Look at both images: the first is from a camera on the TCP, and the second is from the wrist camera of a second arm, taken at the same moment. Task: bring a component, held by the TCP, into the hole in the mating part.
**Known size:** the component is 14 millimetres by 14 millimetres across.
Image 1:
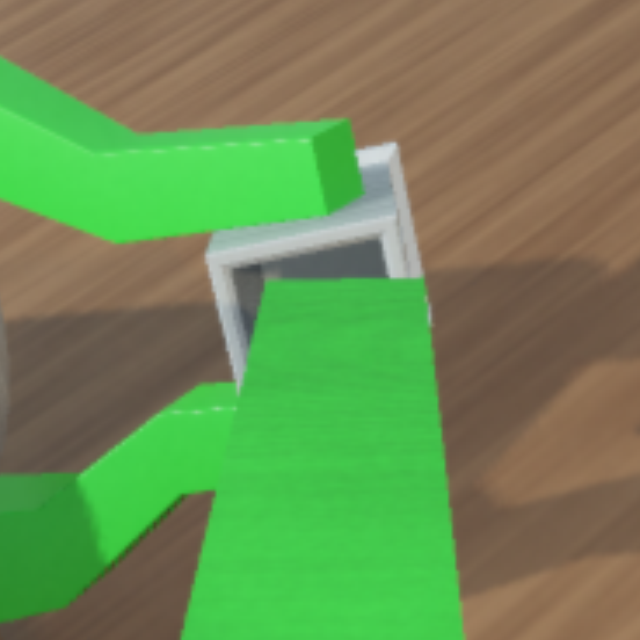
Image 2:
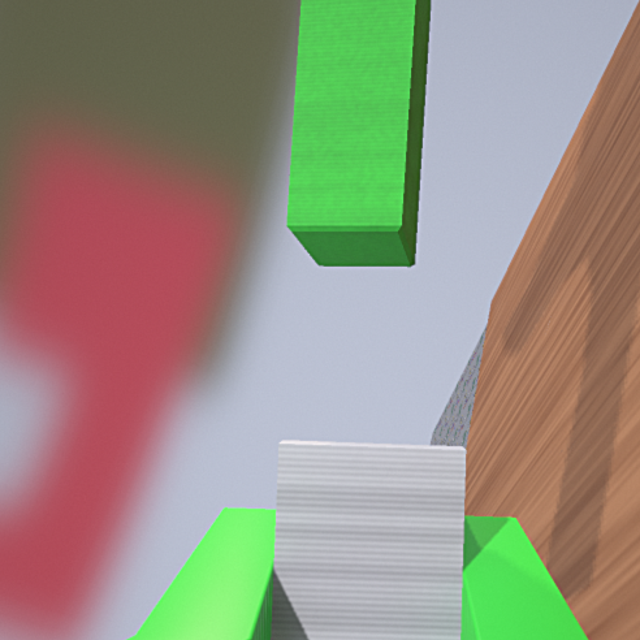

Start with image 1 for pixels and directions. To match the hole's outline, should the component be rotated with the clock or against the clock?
against

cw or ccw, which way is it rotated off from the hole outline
cw

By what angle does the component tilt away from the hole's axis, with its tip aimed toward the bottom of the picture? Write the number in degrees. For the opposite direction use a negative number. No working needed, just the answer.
-2

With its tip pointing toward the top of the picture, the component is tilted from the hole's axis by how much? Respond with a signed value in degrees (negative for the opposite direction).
2

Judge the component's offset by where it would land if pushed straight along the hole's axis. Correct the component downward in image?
Yes

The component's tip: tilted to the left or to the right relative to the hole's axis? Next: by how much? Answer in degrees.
1° right
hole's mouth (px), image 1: [321, 329]
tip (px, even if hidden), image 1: [347, 353]
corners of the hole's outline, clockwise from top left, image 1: [229, 270], [381, 239], [411, 386], [263, 416]
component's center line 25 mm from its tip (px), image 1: [342, 442]
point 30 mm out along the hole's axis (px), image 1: [318, 407]
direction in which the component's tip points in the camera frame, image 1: [0.00, -0.38, 0.93]
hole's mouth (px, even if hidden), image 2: [372, 449]
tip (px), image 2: [354, 250]
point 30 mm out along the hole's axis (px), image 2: [380, 208]
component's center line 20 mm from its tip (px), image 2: [364, 97]
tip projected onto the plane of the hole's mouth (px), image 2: [347, 449]
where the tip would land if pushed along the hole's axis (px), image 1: [346, 293]
